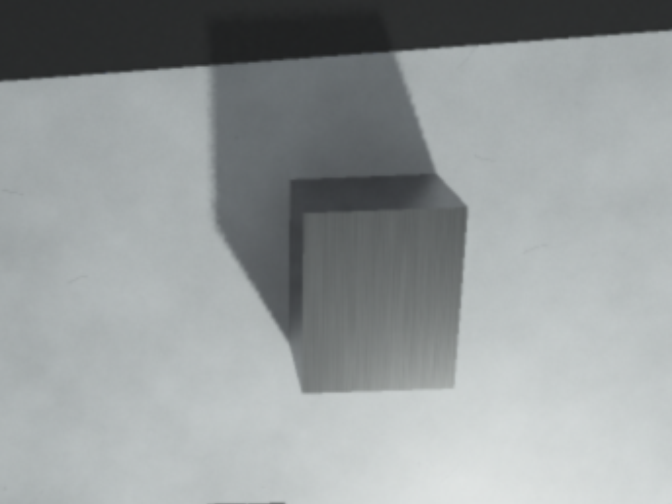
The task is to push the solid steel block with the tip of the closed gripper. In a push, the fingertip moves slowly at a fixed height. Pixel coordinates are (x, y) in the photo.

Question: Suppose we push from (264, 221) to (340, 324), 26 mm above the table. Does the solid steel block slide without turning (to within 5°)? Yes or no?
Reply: No
